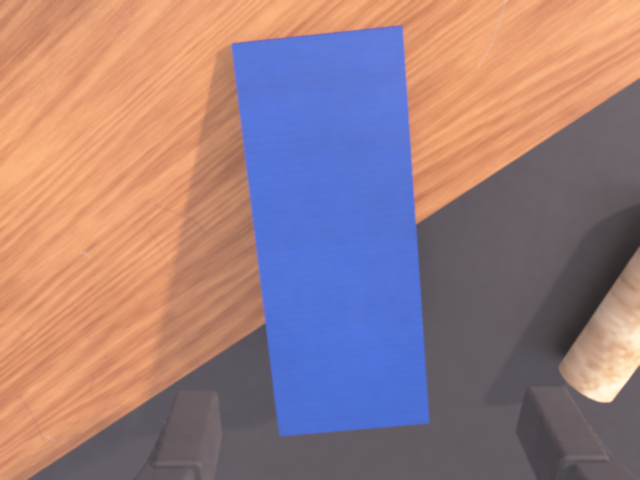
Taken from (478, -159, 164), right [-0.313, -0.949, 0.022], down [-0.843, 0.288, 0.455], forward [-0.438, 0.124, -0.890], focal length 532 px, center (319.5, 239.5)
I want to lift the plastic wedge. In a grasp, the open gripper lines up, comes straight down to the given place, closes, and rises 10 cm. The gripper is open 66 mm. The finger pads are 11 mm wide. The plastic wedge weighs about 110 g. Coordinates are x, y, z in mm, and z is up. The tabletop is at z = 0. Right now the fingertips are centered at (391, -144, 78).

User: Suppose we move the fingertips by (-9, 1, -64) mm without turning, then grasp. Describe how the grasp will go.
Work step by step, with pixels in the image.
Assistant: Open fingertips: (254, 290) and (451, 288)
Their height above the table: 14 mm
Way in: clear.
The fingers overlap it by 15 mm from their tips.
Width at the pads: 50 mm
Once gripped, the pads press on it about 5° from head-on.
Weight: about 110 g
Center of mass: (339, 280), 3 mm horizontally from the middle of where it's gripped
The pads can hold that.
Answer: It's held firmly, and lifts cleanly.

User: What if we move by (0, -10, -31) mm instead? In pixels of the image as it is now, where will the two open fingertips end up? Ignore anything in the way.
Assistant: (272, 317) and (515, 315)

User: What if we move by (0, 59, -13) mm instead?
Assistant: (14, 433) and (274, 429)

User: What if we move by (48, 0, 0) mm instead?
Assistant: (113, 225) and (480, 224)
